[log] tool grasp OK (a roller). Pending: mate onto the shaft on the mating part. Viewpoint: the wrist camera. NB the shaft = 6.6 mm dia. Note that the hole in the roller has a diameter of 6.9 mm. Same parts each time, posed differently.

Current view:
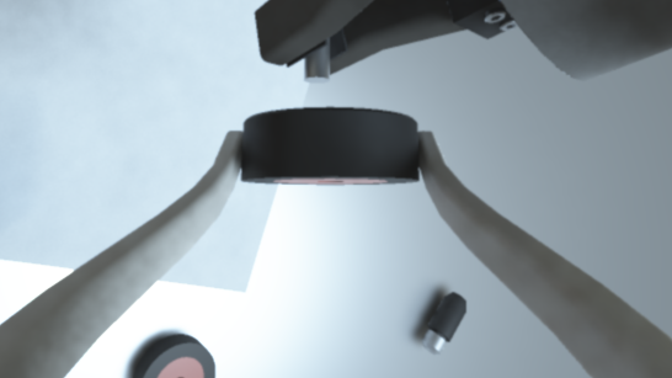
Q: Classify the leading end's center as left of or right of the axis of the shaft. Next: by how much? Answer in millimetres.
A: 3.6 mm right

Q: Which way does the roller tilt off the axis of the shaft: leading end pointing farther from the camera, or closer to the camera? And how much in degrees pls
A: 0°

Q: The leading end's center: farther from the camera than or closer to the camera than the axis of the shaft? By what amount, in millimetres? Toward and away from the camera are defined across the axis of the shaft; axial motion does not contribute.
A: 2.1 mm closer

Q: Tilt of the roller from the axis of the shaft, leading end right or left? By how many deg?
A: 0°

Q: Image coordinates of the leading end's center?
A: [330, 122]

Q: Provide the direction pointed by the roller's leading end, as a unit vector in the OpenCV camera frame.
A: [0.00, -0.97, 0.24]

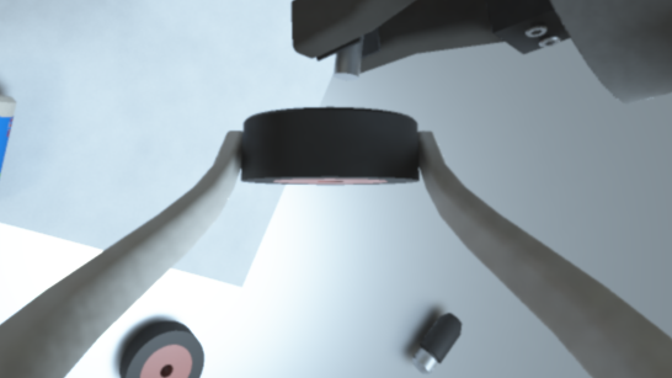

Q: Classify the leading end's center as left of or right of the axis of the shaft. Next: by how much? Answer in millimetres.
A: 2.4 mm left

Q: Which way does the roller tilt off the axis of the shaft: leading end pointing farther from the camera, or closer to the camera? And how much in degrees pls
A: 1° closer

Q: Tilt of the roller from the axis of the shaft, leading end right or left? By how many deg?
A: 6° left

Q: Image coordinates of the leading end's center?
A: [330, 122]

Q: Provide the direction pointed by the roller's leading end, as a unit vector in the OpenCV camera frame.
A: [0.00, -0.97, 0.24]

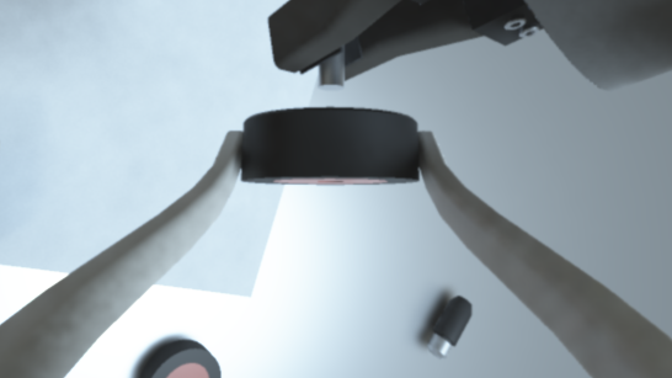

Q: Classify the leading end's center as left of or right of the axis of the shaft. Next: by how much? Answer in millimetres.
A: 0.0 mm

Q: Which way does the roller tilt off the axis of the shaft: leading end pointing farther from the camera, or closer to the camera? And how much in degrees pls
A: 0°

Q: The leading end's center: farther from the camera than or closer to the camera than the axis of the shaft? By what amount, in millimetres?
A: 0.0 mm

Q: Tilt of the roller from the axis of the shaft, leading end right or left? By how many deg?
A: 0°

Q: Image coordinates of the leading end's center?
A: [330, 122]

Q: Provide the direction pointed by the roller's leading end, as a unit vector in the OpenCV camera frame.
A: [0.00, -0.97, 0.24]

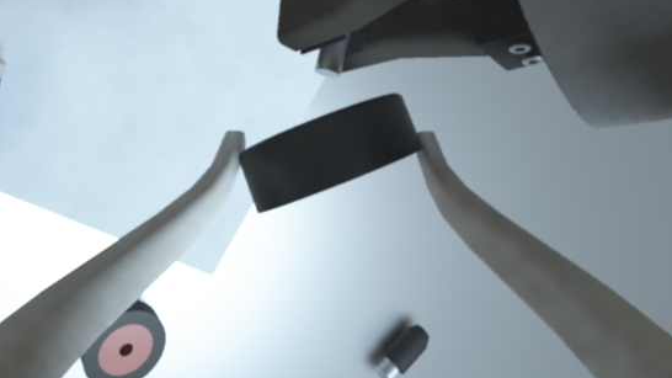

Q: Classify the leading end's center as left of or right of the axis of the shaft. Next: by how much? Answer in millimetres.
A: 1.3 mm right

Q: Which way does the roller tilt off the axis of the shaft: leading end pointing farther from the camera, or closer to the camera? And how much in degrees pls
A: 4° closer

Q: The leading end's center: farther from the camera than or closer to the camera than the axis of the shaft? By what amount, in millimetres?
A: 0.4 mm farther

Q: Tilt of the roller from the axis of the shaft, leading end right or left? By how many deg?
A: 34° left

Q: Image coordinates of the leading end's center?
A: [320, 124]

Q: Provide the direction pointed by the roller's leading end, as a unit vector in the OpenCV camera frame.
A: [-0.36, -0.92, 0.14]

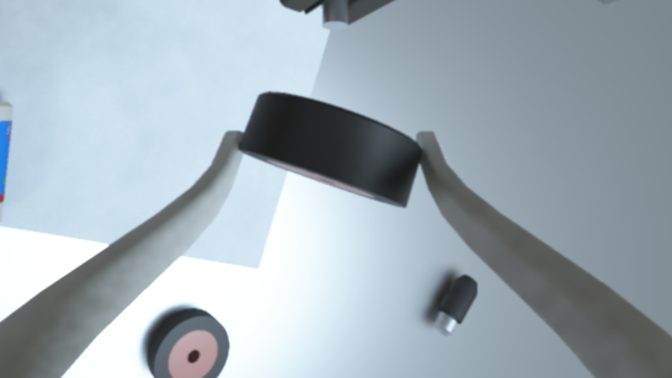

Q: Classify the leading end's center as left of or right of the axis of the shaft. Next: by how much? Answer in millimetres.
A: 1.5 mm right

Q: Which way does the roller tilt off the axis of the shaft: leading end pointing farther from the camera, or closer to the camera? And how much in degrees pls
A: 0°

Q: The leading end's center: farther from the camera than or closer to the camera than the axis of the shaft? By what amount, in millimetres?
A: 0.2 mm farther

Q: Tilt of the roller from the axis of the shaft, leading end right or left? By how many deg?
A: 19° right

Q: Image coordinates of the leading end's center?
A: [340, 122]

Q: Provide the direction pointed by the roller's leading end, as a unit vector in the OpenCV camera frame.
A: [0.32, -0.92, 0.24]

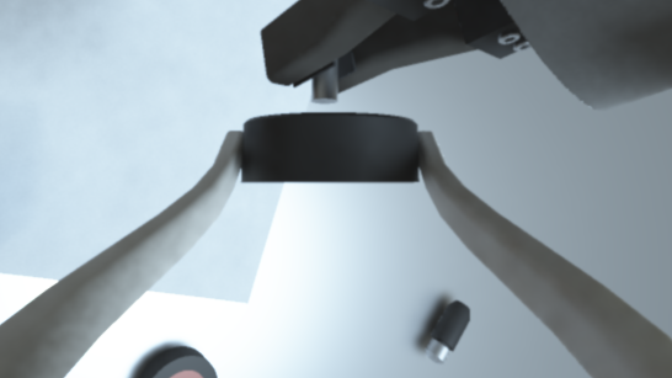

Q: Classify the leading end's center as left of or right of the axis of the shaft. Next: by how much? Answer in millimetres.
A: 1.6 mm right

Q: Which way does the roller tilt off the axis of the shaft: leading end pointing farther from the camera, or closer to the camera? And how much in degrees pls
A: 3° closer

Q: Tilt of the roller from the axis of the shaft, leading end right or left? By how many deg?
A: 0°

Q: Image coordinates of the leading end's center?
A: [330, 122]

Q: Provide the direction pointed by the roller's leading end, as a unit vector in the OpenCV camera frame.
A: [0.00, -0.98, 0.20]
